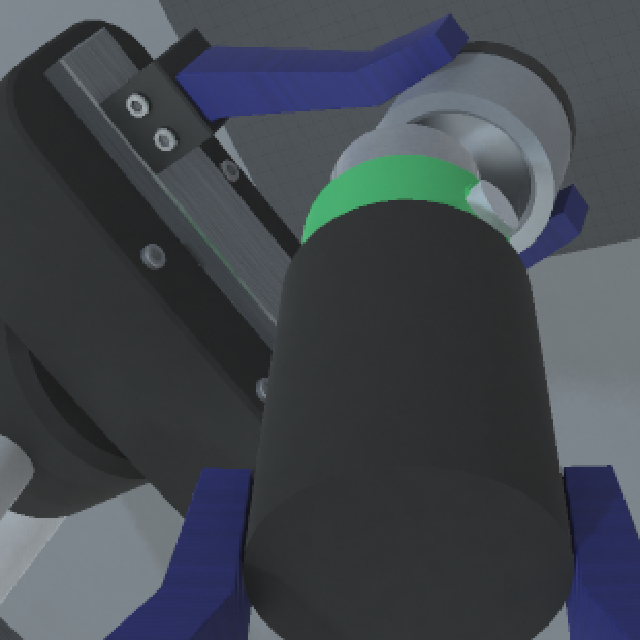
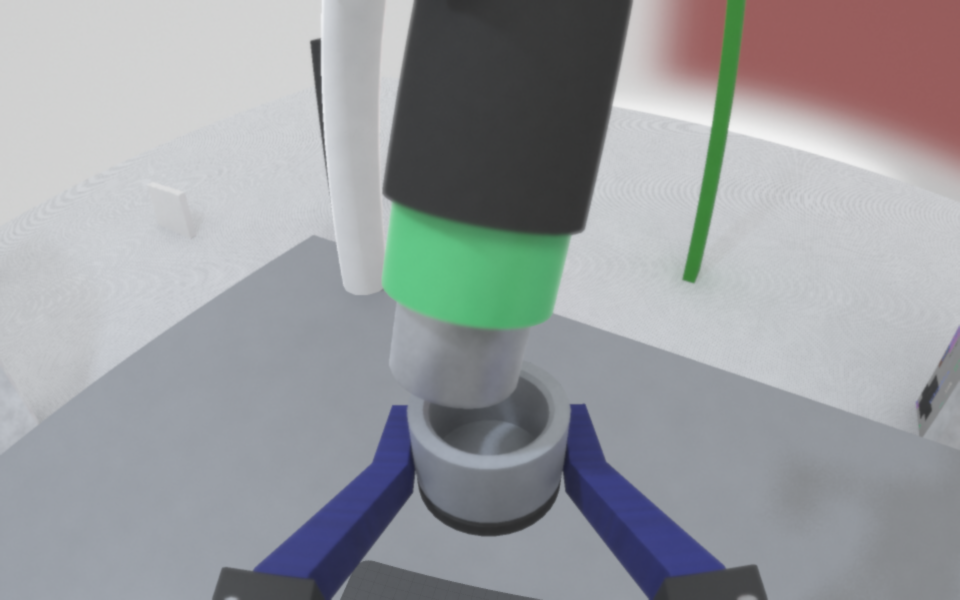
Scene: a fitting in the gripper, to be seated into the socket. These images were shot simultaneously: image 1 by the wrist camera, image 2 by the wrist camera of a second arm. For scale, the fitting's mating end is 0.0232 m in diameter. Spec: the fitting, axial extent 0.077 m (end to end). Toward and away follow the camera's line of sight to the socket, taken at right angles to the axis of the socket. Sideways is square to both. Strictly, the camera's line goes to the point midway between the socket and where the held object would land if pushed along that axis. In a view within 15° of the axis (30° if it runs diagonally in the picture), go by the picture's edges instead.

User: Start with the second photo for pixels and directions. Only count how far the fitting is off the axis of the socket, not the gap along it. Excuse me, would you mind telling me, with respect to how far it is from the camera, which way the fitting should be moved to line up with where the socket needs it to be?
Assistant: Farther from the camera

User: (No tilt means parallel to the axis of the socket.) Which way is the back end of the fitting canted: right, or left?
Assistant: It's canted right.

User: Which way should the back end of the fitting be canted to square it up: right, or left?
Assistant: It should be canted left.

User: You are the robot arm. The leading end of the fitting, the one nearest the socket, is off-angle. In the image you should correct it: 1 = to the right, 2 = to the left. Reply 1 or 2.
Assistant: 1

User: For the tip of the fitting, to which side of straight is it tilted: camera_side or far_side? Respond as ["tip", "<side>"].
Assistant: ["tip", "camera_side"]

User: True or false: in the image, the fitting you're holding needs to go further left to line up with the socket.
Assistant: False

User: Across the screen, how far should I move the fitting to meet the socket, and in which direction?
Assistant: 6.5 mm to the right
